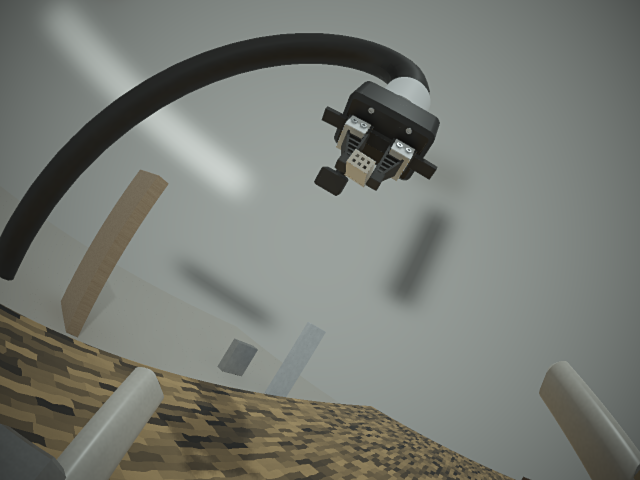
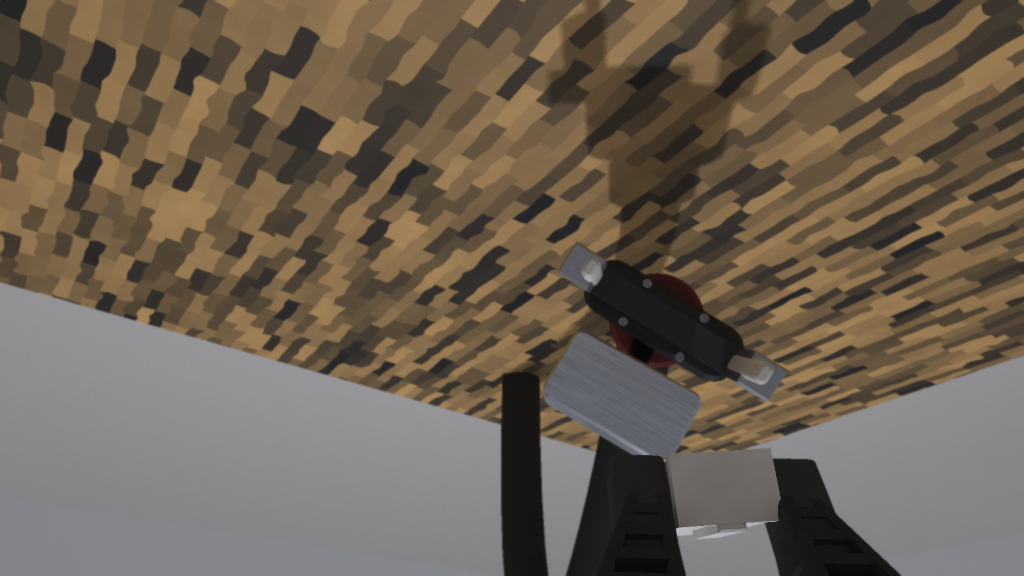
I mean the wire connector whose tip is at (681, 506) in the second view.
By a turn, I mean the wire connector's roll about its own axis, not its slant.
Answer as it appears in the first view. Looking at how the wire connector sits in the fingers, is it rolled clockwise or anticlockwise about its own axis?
clockwise
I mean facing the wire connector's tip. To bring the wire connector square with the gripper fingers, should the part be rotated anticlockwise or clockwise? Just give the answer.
anticlockwise
